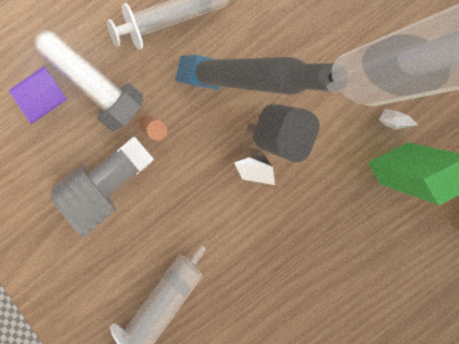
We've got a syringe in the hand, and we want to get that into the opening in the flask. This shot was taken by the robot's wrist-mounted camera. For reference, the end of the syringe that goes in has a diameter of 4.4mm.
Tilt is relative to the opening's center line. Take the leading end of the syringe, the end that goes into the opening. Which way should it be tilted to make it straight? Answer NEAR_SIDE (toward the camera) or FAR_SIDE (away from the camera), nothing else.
NEAR_SIDE

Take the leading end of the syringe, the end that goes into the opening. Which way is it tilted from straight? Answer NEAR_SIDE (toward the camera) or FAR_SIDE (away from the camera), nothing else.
FAR_SIDE

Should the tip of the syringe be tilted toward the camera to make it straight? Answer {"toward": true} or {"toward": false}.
{"toward": true}

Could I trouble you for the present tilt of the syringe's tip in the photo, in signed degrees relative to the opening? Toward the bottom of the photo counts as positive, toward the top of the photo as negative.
+14.5°

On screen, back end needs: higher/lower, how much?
Lower, 14.5°

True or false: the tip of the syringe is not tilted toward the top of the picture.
True

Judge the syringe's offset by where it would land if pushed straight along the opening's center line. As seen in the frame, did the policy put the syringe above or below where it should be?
Below

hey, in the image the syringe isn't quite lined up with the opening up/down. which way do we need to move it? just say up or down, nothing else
up

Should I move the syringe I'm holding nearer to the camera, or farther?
I should move it farther.

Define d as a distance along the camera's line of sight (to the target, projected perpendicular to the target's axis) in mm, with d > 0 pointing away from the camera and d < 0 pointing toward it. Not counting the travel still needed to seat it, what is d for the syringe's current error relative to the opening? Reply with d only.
-6.1
